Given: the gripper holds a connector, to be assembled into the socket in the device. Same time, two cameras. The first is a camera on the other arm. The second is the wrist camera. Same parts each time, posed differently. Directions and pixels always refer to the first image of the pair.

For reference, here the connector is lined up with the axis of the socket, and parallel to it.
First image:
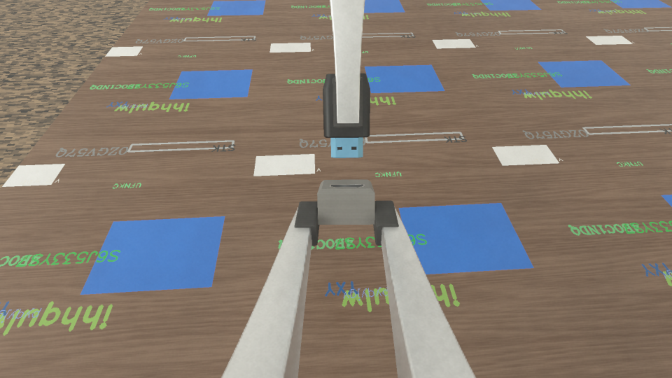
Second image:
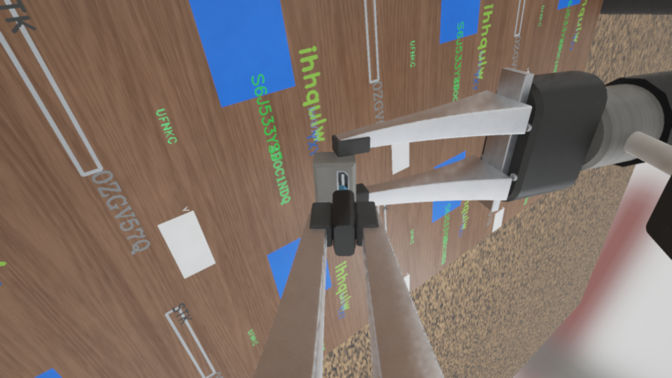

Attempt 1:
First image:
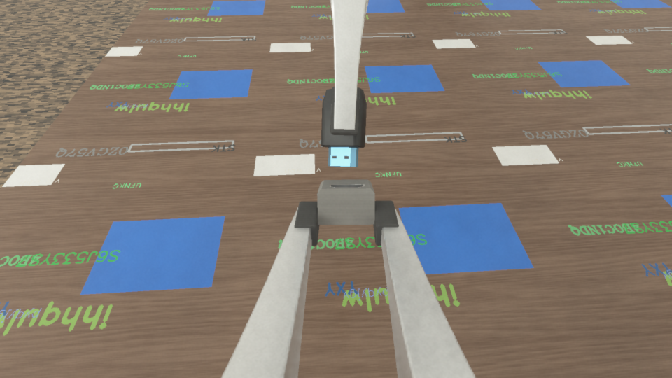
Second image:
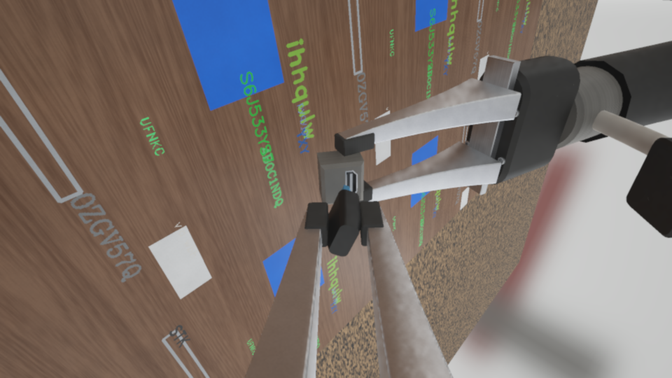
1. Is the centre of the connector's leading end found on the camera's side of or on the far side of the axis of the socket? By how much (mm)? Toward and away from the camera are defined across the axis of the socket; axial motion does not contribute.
Far side, 6 mm

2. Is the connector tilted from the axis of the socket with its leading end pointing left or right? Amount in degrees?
Left, 2.7 deg

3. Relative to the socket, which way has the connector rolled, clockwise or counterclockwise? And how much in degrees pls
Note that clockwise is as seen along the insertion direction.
Clockwise, 23.2 deg
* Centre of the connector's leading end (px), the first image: [342, 166]
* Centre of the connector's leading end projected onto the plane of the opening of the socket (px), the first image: [342, 183]

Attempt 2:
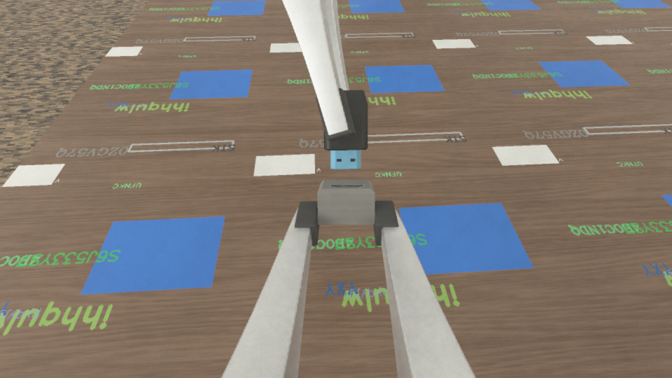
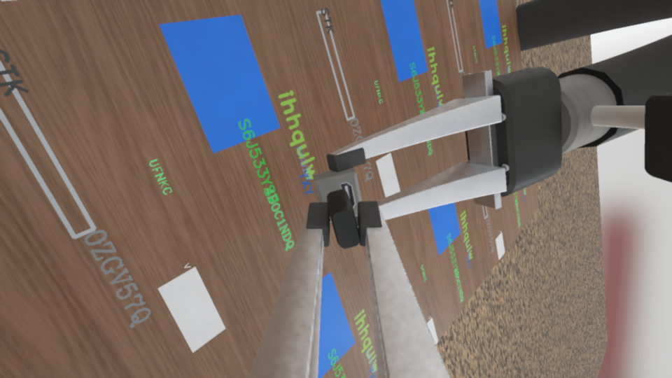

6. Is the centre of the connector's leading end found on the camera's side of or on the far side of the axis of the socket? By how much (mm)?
Far side, 6 mm

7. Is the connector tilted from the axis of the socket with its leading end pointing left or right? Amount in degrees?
0.0 deg

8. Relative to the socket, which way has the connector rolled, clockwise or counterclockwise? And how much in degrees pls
Counterclockwise, 2.0 deg
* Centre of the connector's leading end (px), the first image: [345, 168]
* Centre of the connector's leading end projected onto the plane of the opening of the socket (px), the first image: [346, 183]
